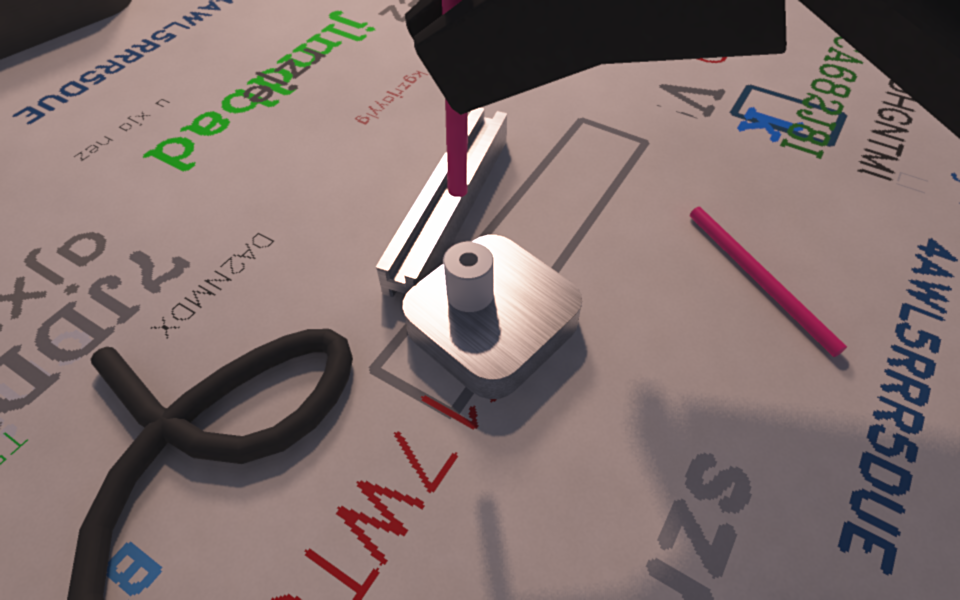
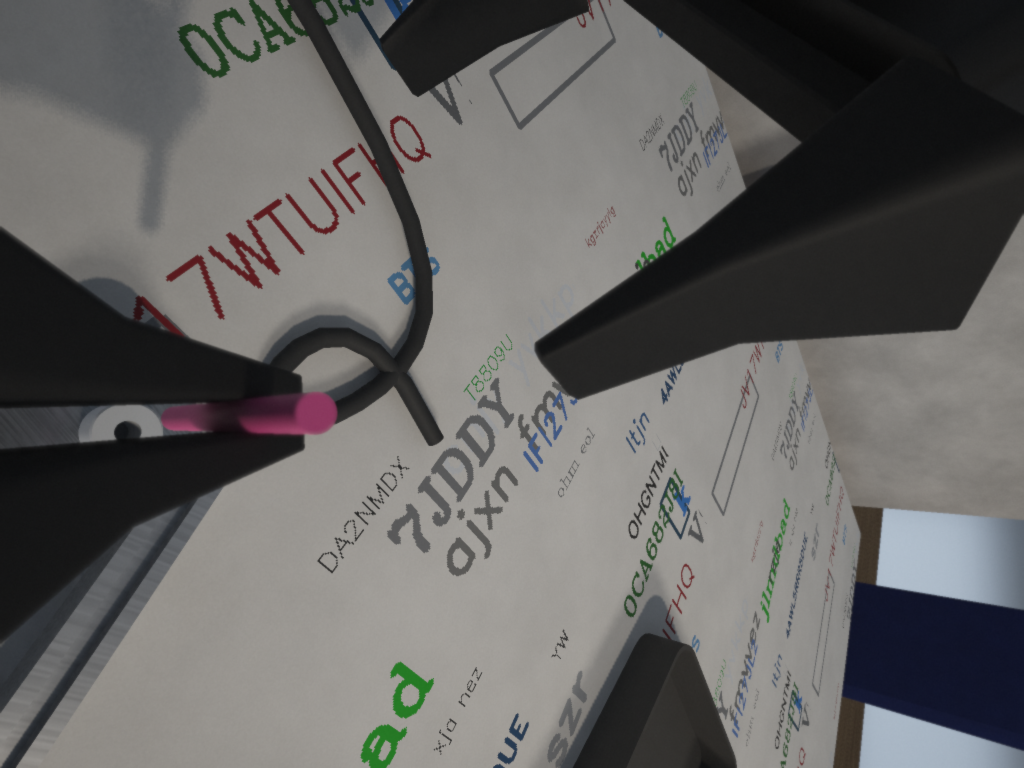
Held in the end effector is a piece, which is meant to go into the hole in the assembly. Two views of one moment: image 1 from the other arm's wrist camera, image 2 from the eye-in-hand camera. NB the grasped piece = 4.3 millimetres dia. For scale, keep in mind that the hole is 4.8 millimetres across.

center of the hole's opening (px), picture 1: (468, 259)
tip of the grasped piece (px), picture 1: (457, 190)
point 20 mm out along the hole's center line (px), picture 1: (466, 201)
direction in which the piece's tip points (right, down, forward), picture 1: [-0.02, 0.62, 0.79]
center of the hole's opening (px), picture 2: (127, 432)
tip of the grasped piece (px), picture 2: (174, 418)
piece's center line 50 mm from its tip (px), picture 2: (282, 414)
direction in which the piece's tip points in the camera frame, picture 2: [-0.70, 0.06, 0.71]
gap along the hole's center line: 26 mm
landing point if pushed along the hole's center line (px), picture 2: (140, 420)
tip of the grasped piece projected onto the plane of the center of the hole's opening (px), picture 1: (462, 268)

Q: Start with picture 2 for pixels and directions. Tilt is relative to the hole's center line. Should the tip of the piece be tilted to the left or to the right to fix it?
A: The tip should be tilted to the left.

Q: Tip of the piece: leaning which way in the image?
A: Right

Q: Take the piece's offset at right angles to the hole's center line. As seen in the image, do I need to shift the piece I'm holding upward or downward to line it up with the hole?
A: downward

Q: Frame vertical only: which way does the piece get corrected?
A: Toward the bottom

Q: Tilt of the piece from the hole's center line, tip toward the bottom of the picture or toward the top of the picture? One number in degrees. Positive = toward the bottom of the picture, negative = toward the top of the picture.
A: 0

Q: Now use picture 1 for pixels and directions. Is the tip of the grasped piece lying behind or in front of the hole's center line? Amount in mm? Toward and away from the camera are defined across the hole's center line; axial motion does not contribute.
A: in front, 3 mm
